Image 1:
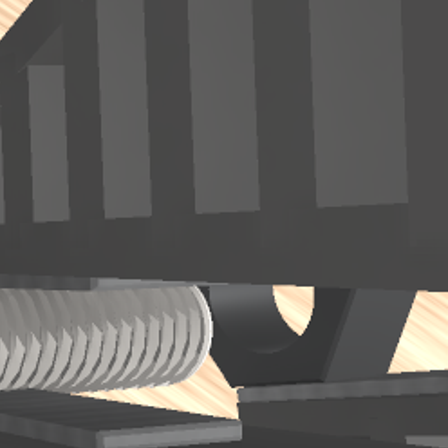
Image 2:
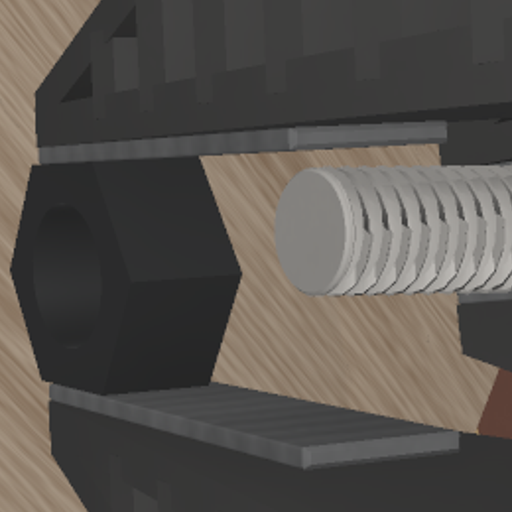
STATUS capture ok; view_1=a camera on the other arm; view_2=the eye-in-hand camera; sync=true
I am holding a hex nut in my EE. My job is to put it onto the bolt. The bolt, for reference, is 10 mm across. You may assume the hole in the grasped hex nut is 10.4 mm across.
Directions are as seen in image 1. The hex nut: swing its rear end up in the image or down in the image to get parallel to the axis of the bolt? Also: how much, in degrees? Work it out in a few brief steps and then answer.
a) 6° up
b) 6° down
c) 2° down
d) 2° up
Leading end at (259, 293)
10 mm back along its center line: (335, 285)
If it were straight, that would be at (332, 290)
The difference has a component of 5.0 px up in the image
At about 11.14 px/mm, that's 5.0 / 11.14 = 0.4 mm
Its rear end leans asin(0.4 / 10) = 2° that way, so its leading end points down in the image
So: c
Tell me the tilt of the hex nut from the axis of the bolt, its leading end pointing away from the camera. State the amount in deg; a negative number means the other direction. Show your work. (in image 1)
Leading end at (259, 293)
10 mm back along its center line: (335, 285)
If it were straight, that would be at (332, 290)
The difference has a component of 3.5 px toward the camera
At about 10.42 px/mm, that's 3.5 / 10.42 = 0.3 mm
Its rear end leans asin(0.3 / 10) = 2° that way, so its leading end points away from the camera
So: 2
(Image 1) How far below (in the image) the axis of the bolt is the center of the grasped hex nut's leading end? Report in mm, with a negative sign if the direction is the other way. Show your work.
Leading end at (259, 293), bolt at (164, 326)
Gap along the axis ≈ 11.6 mm
Pushed straight on, it lands at (167, 296)
Its miss has a component of 30.2 px up in the image
Scale that way ≈ 12.08 px/mm
Offset = 30.2 / 12.08 = 2.5 mm
So: -2.5
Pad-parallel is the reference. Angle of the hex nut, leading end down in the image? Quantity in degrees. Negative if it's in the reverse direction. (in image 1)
0
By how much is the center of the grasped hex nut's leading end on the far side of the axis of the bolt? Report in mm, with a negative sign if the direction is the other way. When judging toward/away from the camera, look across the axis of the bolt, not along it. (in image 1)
-0.5
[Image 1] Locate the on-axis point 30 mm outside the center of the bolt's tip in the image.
(385, 316)
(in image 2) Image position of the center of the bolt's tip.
(308, 231)
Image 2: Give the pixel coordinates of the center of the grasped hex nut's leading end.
(171, 268)
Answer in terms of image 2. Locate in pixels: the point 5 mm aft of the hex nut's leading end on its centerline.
(109, 272)
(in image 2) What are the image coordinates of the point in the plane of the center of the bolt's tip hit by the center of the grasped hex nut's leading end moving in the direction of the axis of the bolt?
(314, 265)
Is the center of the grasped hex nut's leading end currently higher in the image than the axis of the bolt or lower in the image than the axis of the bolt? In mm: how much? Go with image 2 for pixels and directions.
Lower, 2.5 mm
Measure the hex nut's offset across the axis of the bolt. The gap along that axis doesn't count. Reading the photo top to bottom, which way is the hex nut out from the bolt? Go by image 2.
Toward the bottom
